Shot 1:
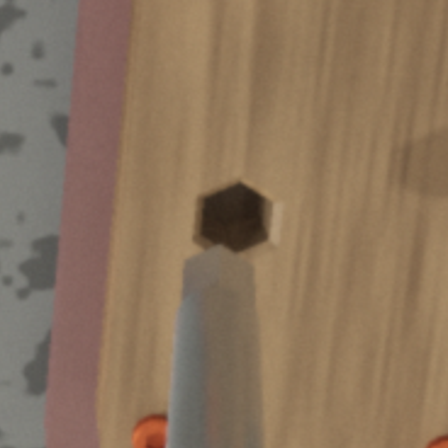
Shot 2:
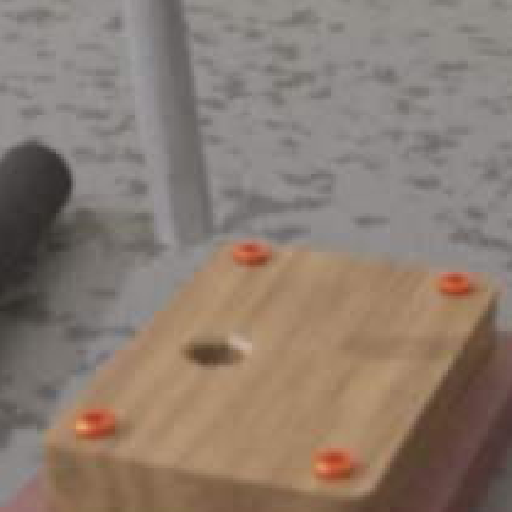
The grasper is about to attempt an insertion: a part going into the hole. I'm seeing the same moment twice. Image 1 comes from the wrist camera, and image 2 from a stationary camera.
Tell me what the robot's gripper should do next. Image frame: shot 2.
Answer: Tilt the part's rear end 7° to the right and 3° toward the viewer, pivoting on its leading end. Roll it 2° clockwise, as seen from its rear end. Shift the part 3.6 mm to the right and 1.6 mm toward the viewer. Then slide it straight in.
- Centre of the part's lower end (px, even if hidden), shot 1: (217, 279)
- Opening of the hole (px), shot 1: (237, 221)
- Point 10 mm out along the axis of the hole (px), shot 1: (252, 262)
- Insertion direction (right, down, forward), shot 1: [0.04, -0.24, 0.97]
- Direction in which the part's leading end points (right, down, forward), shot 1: [0.17, -0.23, 0.96]
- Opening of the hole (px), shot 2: (217, 350)
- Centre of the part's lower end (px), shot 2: (187, 239)
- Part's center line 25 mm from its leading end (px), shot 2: (159, 49)
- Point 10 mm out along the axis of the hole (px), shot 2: (216, 279)
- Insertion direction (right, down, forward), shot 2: [-0.04, 0.91, 0.42]
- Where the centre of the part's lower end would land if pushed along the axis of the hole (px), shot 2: (189, 345)
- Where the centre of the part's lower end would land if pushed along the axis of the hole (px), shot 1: (199, 217)
